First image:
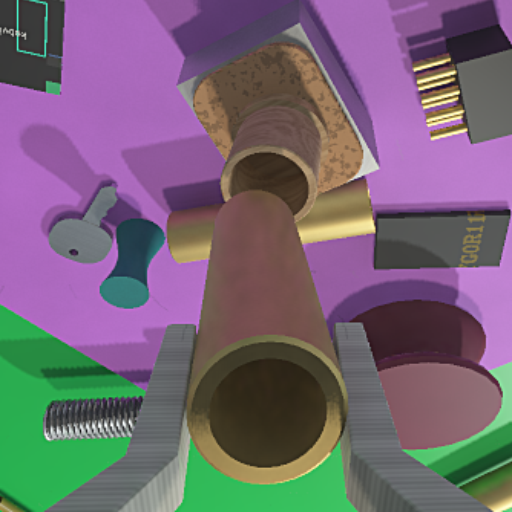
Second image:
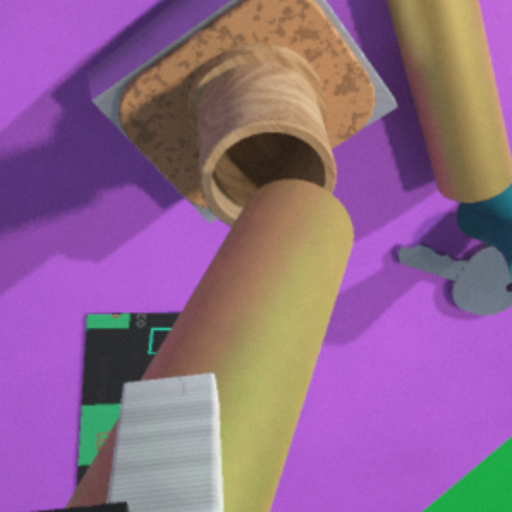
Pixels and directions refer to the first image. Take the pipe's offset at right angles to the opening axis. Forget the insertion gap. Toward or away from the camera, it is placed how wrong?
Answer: Too far away from the camera
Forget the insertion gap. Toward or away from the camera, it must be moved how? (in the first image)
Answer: Toward the camera
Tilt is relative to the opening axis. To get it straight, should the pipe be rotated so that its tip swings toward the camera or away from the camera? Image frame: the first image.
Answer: Toward the camera
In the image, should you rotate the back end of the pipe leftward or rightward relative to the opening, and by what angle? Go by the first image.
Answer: Leftward, 6°
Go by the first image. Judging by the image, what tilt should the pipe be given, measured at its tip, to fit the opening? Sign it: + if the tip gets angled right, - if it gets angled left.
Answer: 6°
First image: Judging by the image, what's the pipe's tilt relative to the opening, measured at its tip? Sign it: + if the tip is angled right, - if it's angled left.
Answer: -6°
